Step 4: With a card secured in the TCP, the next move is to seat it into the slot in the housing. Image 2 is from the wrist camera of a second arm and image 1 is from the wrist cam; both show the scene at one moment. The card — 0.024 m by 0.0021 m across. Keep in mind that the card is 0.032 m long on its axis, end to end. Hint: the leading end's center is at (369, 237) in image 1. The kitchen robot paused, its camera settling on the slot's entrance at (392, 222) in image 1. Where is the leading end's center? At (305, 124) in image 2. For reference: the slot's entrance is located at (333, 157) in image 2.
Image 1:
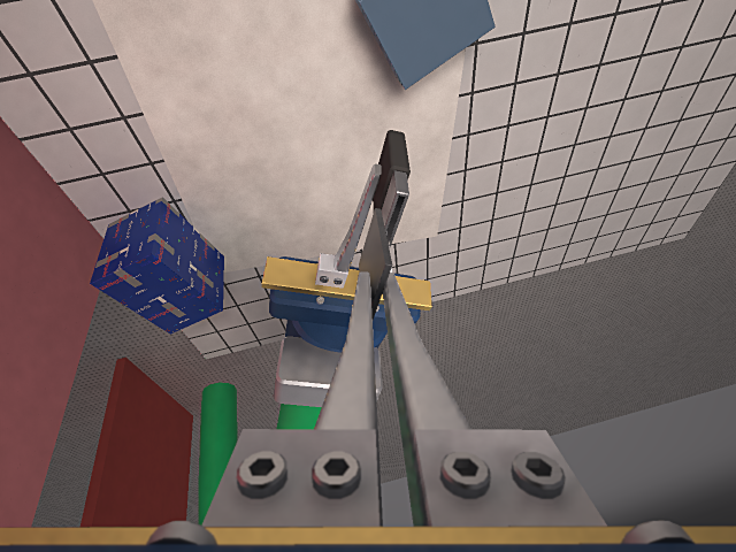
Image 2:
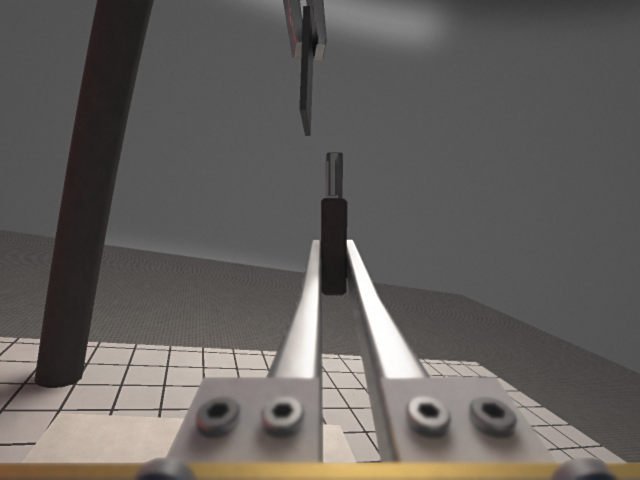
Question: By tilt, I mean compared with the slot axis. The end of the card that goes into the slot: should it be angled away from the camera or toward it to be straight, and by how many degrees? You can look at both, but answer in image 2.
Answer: Away from the camera, 9°

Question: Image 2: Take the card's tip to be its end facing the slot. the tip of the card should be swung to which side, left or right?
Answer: right

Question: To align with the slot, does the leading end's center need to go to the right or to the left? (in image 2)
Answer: Right

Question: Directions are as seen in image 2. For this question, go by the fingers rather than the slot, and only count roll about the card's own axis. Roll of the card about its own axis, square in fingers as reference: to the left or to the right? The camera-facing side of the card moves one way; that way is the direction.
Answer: Left
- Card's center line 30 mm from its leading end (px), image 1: (377, 292)
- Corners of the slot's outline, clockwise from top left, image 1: (398, 195), (405, 196), (387, 246), (381, 245)
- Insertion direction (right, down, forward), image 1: [-0.01, -0.73, 0.69]
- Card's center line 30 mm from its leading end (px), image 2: (308, 36)
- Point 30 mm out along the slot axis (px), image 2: (333, 63)
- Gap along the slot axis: 10.6 mm
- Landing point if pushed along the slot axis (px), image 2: (305, 157)
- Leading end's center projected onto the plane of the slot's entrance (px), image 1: (368, 218)
